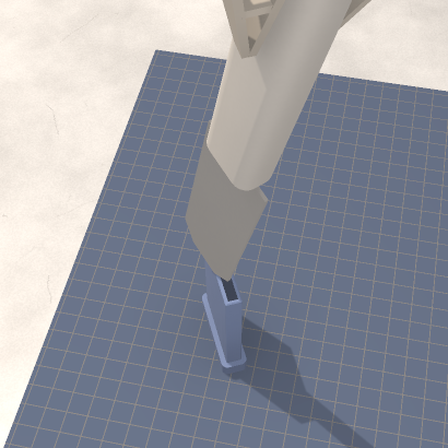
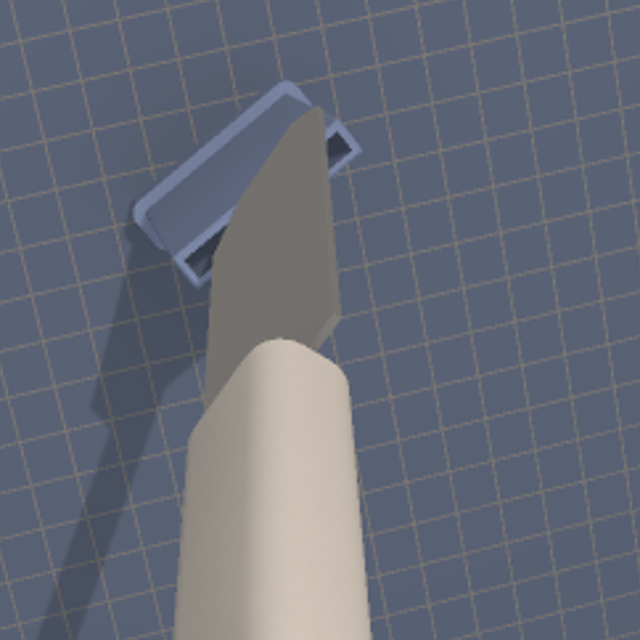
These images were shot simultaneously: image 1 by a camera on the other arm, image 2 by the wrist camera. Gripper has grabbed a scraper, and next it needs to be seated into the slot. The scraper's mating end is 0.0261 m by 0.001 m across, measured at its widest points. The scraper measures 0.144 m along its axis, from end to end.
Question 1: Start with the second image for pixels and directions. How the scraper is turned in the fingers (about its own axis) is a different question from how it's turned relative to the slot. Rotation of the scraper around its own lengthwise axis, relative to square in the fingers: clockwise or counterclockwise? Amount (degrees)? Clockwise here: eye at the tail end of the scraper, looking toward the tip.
counterclockwise, 12°

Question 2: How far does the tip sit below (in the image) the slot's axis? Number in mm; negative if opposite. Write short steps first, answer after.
Tip at (266, 162), slot at (267, 205)
Gap along the axis ≈ 2.8 mm
Pushed straight in, it lands at (263, 160)
Its miss has a component of 45.0 px up in the image
Scale that way ≈ 7.05 px/mm
Offset = 45.0 / 7.05 = 6.4 mm
Final answer: -6.4

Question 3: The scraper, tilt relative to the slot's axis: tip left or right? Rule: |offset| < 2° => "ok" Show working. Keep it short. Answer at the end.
Tip at (266, 162)
50 mm back along its center line: (267, 323)
If it were straight, that would be at (338, 219)
The difference has a component of 67.1 px left
At about 8.65 px/mm, that's 67.1 / 8.65 = 7.8 mm
Its tail end leans asin(7.8 / 50) = 9° that way, so its tip points right
Final answer: right

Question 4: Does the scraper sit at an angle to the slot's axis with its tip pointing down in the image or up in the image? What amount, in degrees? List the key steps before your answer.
Tip at (266, 162)
50 mm back along its center line: (267, 323)
If it were straight, that would be at (338, 219)
The difference has a component of 105.1 px down in the image
At about 8.71 px/mm, that's 105.1 / 8.71 = 12.1 mm
Its tail end leans asin(12.1 / 50) = 14° that way, so its tip points up in the image
Final answer: up, 14°

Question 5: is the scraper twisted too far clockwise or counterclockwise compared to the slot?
counterclockwise
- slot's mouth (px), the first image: (222, 266)
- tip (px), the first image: (204, 257)
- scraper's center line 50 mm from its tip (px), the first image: (226, 194)
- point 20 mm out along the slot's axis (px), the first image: (221, 231)
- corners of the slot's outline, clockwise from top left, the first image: (207, 235), (216, 233), (238, 299), (228, 301)
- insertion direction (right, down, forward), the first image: [0.00, 0.50, 0.86]
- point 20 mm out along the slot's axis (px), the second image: (292, 228)
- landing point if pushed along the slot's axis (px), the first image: (204, 261)

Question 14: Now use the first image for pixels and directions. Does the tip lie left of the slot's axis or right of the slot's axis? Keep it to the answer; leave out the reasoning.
left

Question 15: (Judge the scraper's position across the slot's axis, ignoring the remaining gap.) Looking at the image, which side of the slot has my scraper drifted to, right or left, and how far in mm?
Left, 6.0 mm
